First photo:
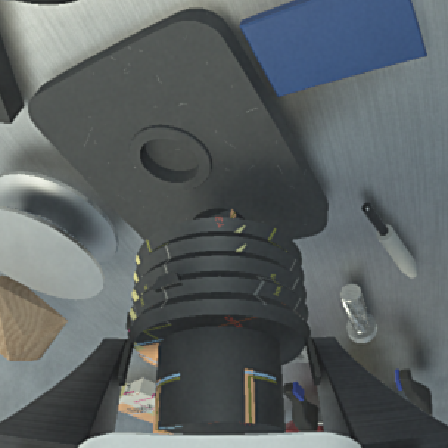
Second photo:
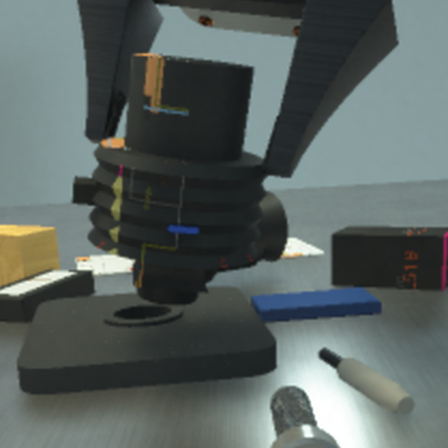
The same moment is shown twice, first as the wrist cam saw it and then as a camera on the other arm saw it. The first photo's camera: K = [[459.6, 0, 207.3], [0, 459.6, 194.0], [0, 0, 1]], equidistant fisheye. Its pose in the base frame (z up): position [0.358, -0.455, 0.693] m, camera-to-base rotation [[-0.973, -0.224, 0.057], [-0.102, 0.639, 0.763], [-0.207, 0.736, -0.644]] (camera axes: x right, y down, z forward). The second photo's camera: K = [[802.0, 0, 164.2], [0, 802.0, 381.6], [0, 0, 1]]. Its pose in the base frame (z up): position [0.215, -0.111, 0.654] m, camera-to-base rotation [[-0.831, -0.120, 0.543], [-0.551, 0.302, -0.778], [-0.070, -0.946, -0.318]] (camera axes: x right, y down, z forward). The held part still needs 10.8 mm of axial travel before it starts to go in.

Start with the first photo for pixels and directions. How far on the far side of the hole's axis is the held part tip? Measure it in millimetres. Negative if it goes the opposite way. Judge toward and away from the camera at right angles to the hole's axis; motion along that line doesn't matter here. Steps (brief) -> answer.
The first photo: tip at (218, 226), hole at (169, 161)
The second photo: tip at (166, 295), hole at (142, 312)
Let g be the gap along the axis, d the offset away from the first photo's camera, and s the offset to the right in the first photo
s ≈ 23.1 mm
In the first photo it looks 14.9 mm out along the axis: 0.74 g + 0.67 d - 0.07 s = 14.9
In the second photo it looks 4.7 mm out along the axis: 0.97 g - 0.17 d - 0.16 s = 4.7
Solving: g = 10.9 mm, d = 12.6 mm
So: 12.6

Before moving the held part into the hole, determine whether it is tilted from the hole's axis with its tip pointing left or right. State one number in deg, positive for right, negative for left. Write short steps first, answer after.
Tip at (218, 226)
50 mm back along its center line: (219, 361)
If it were straight, that would be at (185, 357)
The difference has a component of 32.9 px right
At about 3.39 px/mm, that's 32.9 / 3.39 = 9.7 mm
Its tail end leans asin(9.7 / 50) = 11° that way, so its tip points left
So: -11

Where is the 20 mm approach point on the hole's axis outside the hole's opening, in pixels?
(152, 205)

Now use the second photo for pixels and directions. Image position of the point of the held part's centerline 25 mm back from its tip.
(175, 220)

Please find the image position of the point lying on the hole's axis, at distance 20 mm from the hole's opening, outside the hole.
(138, 257)

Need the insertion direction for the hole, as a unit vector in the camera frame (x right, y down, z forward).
[0.07, 0.95, 0.32]

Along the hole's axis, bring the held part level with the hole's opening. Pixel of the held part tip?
(169, 327)

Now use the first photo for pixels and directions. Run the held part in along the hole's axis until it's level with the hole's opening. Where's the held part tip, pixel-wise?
(224, 203)

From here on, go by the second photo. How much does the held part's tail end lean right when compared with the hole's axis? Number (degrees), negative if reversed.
10

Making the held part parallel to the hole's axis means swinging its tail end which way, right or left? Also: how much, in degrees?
10° left
